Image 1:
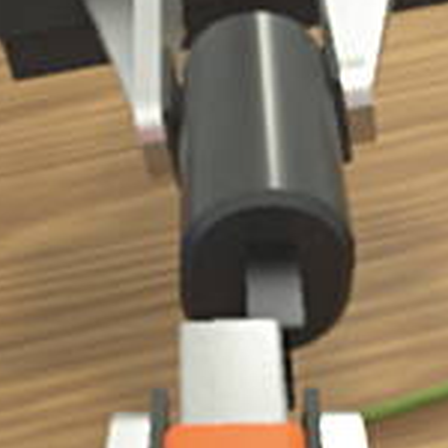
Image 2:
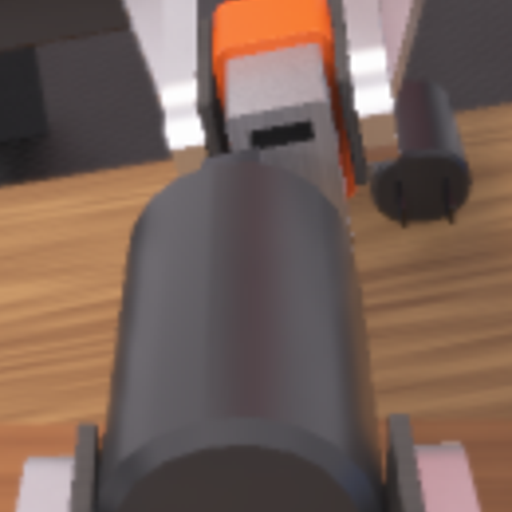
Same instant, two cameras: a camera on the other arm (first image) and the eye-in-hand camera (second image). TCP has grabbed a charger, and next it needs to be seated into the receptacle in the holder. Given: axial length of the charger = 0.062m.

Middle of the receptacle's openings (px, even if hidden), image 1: (229, 382)
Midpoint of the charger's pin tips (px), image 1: (272, 370)
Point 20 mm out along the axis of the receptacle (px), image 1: (224, 272)
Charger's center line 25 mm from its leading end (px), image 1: (263, 239)
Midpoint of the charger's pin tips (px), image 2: (246, 209)
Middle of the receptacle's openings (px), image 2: (291, 188)
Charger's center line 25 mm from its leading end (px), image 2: (246, 326)
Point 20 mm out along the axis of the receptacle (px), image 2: (297, 275)
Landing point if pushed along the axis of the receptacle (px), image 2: (245, 200)
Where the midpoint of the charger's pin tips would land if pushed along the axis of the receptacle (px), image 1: (273, 383)

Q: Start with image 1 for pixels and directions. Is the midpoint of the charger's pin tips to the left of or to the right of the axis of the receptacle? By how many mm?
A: 5.1 mm right

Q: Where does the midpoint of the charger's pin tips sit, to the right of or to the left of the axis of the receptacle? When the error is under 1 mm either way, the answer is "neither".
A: Right

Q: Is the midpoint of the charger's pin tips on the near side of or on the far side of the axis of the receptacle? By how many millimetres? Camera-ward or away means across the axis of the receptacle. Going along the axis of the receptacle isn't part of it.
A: 0.7 mm to the far side

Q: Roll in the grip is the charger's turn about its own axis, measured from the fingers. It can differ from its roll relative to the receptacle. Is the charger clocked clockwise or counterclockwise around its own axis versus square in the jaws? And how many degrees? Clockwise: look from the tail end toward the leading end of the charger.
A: 12.1° counterclockwise

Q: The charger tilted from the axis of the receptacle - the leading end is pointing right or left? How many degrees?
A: 0.6° left
